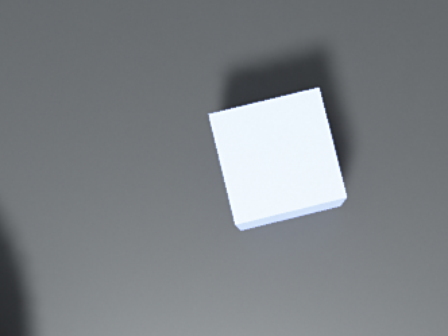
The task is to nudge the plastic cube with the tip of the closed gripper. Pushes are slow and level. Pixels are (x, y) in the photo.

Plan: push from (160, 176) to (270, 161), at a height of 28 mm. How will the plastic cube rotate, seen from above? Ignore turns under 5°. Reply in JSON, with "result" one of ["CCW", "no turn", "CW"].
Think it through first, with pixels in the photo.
In the photo, it goes mostly right.
The center of mass is at (278, 162).
The push's line passes through the center of mass.
Pushing right, through the center of mass, slides it with almost no turn.
Answer: {"result": "no turn"}
